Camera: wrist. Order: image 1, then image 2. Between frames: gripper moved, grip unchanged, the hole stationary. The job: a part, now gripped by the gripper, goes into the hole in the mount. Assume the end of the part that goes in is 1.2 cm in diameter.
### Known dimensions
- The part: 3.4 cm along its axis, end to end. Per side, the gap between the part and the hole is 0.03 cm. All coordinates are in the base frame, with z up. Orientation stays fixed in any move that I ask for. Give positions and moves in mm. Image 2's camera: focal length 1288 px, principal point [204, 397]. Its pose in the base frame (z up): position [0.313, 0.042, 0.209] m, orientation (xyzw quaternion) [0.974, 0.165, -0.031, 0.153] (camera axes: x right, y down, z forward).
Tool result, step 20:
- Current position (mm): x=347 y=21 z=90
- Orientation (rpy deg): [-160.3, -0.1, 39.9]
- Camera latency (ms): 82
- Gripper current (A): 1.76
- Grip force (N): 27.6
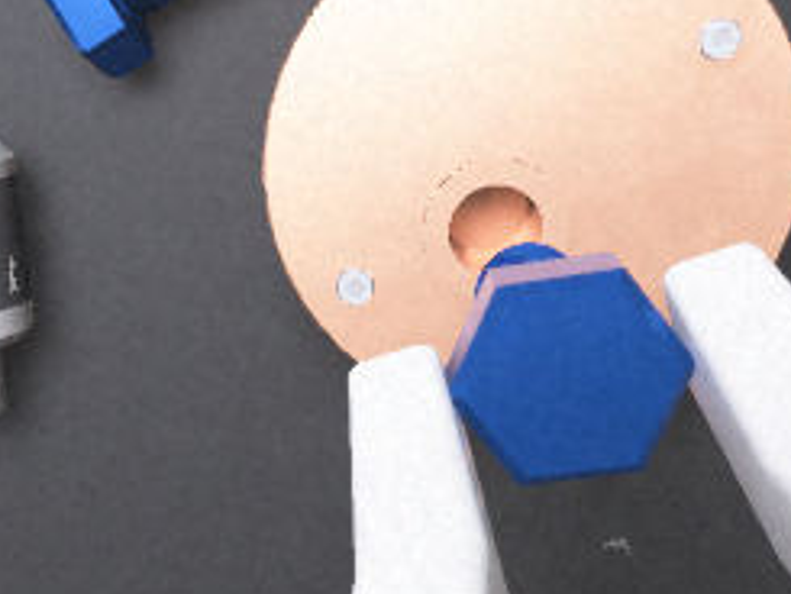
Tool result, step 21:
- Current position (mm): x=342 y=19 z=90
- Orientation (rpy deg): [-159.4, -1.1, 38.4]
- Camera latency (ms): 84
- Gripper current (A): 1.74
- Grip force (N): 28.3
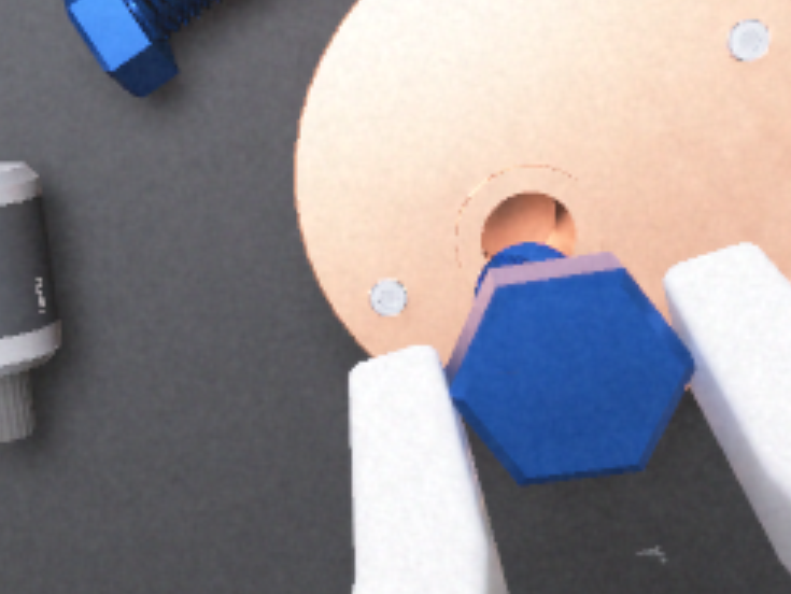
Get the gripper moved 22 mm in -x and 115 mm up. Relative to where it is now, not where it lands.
x=-22 y=0 z=115
